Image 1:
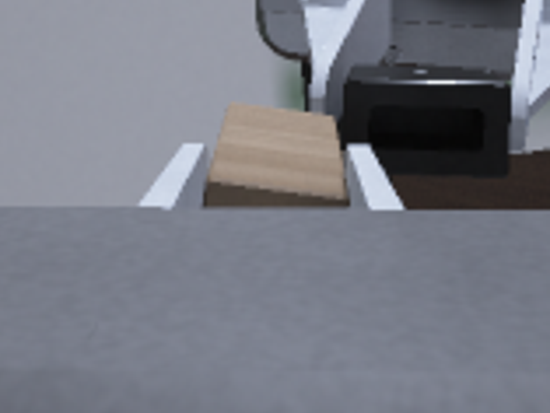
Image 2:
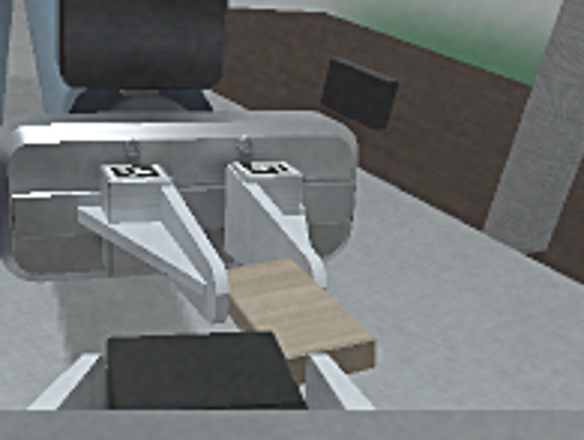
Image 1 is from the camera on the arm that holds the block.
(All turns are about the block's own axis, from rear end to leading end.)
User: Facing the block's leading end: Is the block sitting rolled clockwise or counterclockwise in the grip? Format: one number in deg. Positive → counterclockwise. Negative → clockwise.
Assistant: +7
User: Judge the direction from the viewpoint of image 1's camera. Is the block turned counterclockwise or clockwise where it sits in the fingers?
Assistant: clockwise
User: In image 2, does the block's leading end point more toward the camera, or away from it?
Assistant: toward
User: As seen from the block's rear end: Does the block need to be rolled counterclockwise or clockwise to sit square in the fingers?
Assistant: counterclockwise
